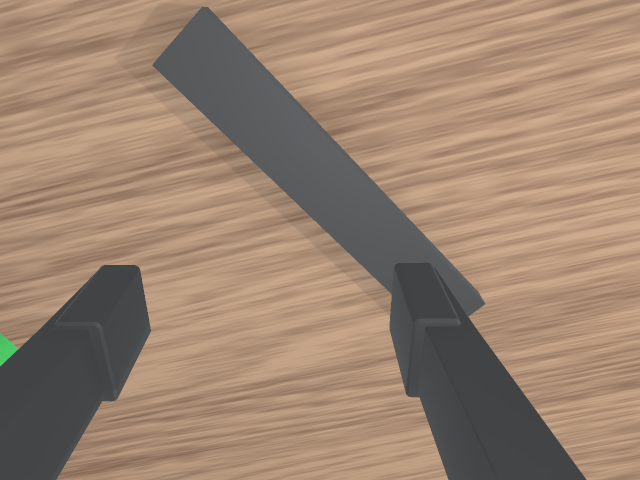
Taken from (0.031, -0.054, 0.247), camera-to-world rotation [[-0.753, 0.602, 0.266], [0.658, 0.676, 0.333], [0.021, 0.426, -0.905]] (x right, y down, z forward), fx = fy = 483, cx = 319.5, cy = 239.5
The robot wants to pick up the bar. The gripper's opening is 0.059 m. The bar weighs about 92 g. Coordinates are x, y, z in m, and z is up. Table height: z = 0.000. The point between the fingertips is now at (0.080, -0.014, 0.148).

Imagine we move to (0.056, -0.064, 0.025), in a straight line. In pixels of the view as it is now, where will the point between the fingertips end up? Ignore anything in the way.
(250, 36)

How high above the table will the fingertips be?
0.025 m

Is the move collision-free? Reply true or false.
true
